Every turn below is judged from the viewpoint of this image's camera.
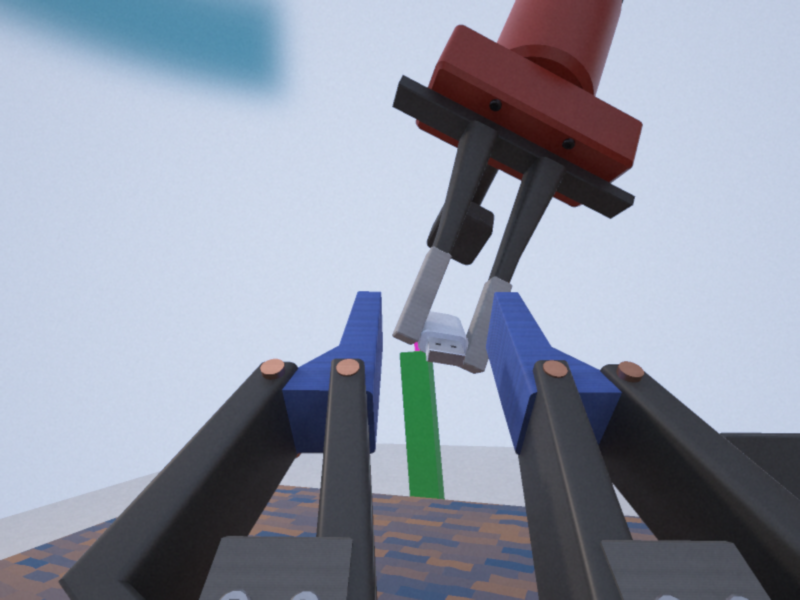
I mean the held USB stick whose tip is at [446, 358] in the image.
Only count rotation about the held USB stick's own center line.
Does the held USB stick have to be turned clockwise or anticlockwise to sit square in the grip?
Clockwise
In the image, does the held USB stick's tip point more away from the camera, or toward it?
Toward
